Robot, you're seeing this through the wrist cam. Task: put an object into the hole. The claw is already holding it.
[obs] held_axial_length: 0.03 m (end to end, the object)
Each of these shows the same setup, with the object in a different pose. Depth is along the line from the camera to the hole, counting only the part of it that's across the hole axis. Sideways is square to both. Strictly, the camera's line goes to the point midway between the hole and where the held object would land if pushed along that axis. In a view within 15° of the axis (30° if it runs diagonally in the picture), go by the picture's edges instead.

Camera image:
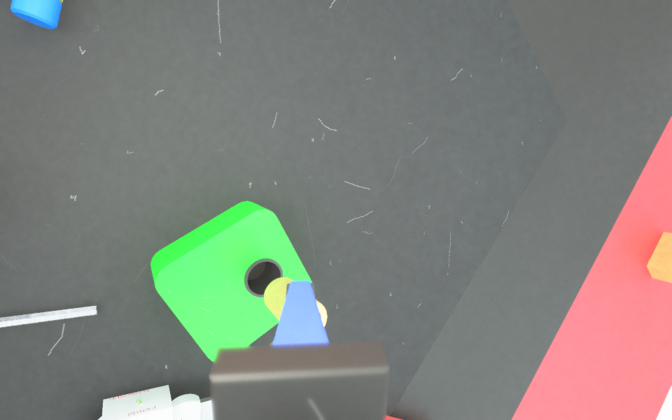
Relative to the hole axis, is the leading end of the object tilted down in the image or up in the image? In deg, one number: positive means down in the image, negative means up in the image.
0
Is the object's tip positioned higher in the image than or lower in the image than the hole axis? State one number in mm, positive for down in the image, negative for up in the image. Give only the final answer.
0.0
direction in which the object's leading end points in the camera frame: [-0.50, -0.16, 0.85]

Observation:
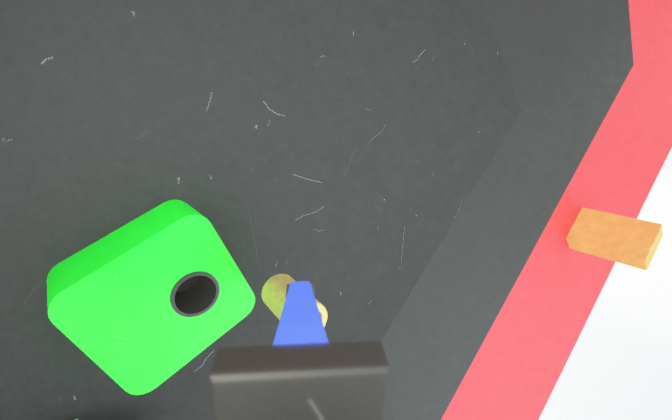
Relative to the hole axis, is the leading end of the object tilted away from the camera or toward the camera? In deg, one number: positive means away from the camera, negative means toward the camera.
+3
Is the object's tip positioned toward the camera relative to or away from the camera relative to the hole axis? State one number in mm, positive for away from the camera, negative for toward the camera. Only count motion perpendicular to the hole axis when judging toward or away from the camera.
+19.6
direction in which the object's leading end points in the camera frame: [-0.55, -0.25, 0.80]

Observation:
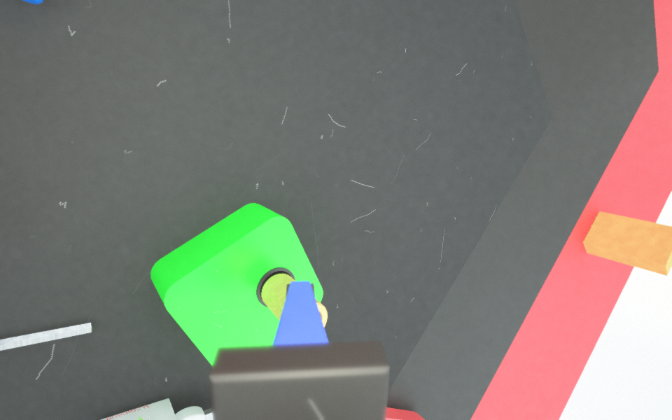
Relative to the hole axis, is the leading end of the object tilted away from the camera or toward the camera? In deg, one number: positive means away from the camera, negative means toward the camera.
+1
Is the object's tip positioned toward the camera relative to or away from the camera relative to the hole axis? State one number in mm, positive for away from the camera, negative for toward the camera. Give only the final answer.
-5.7
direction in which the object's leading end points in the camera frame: [-0.55, -0.25, 0.80]

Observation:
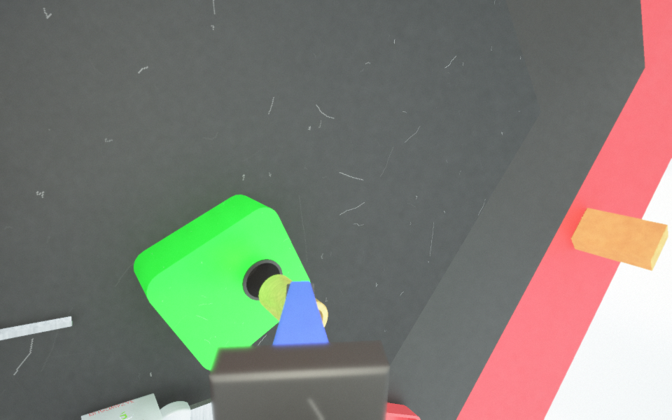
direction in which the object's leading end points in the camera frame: [-0.60, -0.23, 0.76]

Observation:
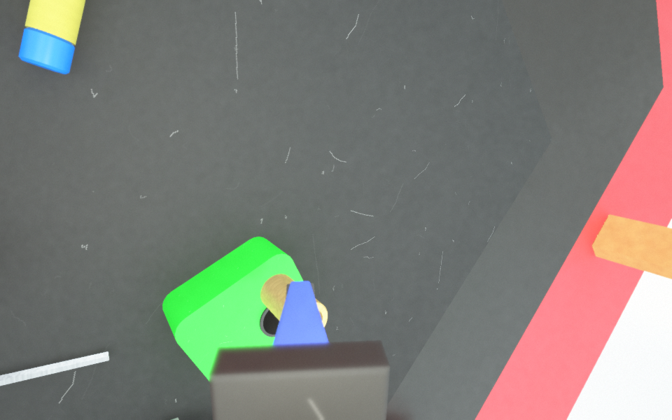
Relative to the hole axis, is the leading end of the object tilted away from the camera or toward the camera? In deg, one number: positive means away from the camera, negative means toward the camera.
0
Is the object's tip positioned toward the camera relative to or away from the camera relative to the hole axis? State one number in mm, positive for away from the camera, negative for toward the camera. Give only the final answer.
-26.0
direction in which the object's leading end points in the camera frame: [-0.57, -0.24, 0.79]

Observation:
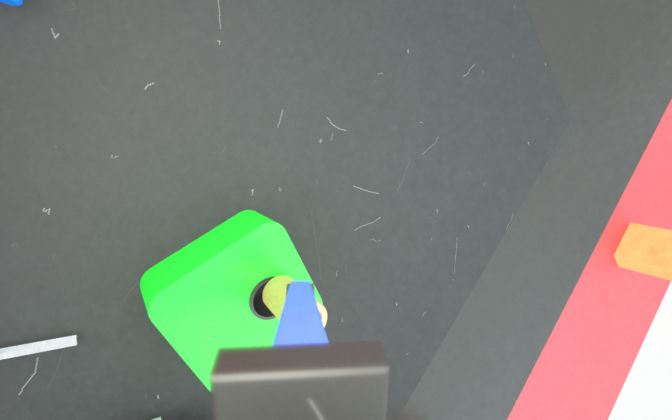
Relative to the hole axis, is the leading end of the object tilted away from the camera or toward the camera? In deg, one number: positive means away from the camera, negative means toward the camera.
0
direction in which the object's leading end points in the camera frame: [-0.53, -0.21, 0.82]
